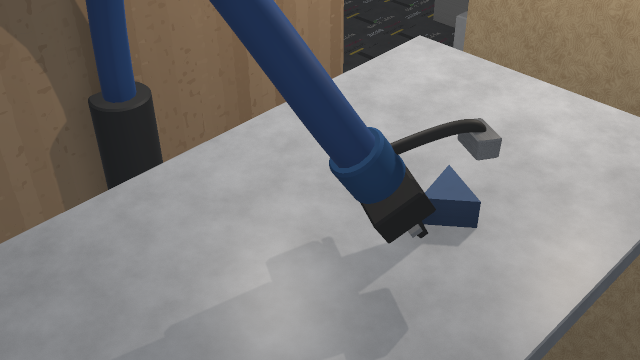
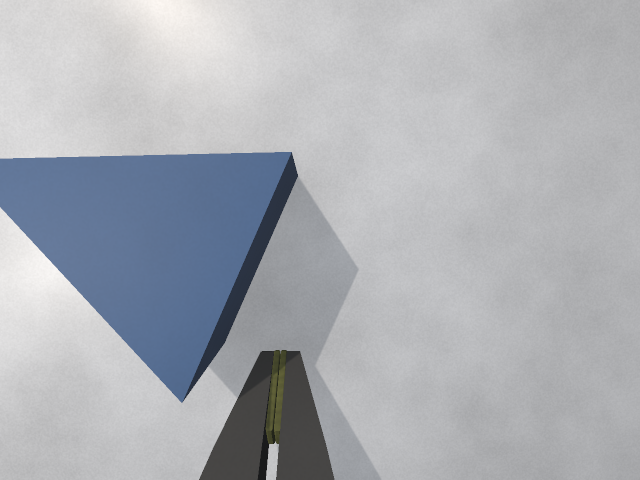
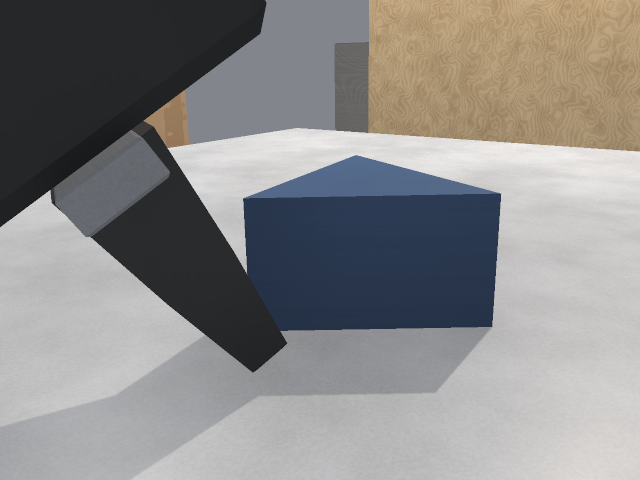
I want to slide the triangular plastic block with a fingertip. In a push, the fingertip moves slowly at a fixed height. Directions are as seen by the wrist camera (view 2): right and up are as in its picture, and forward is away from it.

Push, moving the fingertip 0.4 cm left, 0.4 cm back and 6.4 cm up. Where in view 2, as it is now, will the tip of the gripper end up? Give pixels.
(267, 174)

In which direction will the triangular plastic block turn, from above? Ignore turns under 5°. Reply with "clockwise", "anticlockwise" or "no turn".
anticlockwise

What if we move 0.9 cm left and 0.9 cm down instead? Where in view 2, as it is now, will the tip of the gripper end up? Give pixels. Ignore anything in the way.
(256, 382)
